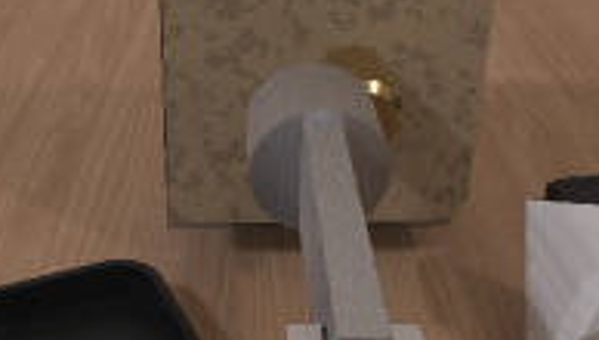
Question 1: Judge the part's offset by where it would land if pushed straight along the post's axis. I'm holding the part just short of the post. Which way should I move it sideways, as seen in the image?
Right.

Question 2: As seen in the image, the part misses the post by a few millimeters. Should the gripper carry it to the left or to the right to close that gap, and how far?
To the right, 11.9 mm

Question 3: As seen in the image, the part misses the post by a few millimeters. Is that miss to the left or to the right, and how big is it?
To the left, 11.9 mm

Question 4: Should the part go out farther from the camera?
Yes

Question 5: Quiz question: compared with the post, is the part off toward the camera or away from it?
Toward it

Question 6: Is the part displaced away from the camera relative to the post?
No
